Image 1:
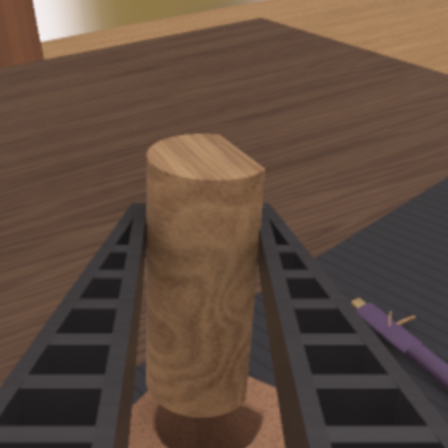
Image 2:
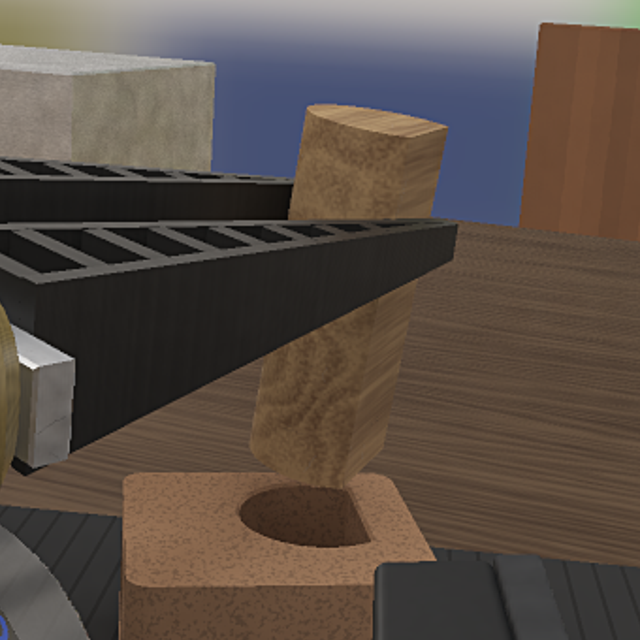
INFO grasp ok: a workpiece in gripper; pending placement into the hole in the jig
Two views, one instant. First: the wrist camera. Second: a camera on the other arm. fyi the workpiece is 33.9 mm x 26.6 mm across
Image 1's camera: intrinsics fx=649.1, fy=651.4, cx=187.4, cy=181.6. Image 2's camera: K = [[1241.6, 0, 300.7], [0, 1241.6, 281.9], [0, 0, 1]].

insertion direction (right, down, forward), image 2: [-0.06, 0.97, 0.23]
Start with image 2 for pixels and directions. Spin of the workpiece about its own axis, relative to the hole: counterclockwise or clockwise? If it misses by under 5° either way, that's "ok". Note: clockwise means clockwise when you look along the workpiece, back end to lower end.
clockwise
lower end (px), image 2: (323, 454)
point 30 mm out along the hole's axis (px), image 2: (324, 385)
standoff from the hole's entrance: 13 mm
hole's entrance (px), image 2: (316, 512)
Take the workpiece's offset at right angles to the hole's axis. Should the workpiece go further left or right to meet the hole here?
left
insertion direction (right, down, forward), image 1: [0.08, 0.89, 0.44]
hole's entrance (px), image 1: (207, 414)
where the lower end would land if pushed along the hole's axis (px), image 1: (201, 407)
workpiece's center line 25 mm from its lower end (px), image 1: (202, 312)
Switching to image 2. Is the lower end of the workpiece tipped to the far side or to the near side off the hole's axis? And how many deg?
far side, 3°
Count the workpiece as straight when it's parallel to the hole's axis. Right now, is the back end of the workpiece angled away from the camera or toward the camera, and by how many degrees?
Toward the camera, 3 degrees
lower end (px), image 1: (199, 378)
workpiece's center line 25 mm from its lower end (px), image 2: (343, 350)
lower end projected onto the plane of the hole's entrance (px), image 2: (319, 506)
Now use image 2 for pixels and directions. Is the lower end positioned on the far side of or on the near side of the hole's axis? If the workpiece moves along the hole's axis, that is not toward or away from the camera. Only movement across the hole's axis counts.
far side
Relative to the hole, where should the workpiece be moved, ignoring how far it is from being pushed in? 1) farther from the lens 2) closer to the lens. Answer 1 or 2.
2
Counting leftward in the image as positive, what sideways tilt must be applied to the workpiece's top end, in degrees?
6°
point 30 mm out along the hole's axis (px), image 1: (201, 341)
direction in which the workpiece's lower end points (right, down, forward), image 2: [-0.17, 0.95, 0.27]
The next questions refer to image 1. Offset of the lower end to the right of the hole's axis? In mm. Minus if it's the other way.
-2
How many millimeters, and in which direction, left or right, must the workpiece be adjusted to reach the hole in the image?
2 mm, right
